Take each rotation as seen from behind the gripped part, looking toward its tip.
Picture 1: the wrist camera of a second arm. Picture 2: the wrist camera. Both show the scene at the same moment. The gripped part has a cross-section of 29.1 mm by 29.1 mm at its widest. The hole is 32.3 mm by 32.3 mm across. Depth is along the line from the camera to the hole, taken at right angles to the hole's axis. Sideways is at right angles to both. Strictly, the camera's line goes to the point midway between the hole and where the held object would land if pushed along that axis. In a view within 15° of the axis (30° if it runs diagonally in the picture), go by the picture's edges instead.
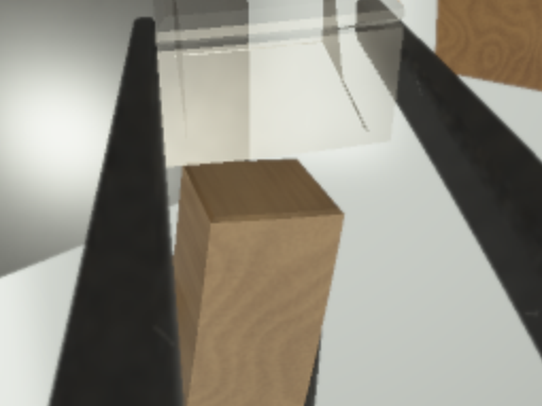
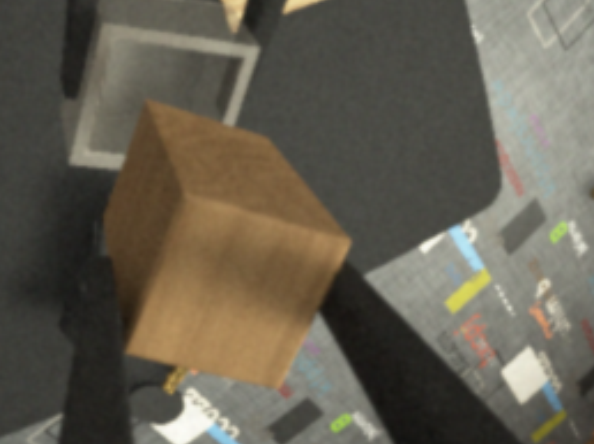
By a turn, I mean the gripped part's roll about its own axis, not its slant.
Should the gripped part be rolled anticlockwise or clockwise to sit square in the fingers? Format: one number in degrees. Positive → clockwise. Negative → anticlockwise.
-23
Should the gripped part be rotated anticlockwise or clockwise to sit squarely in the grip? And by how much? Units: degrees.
23° anticlockwise
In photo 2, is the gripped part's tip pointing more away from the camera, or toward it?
away
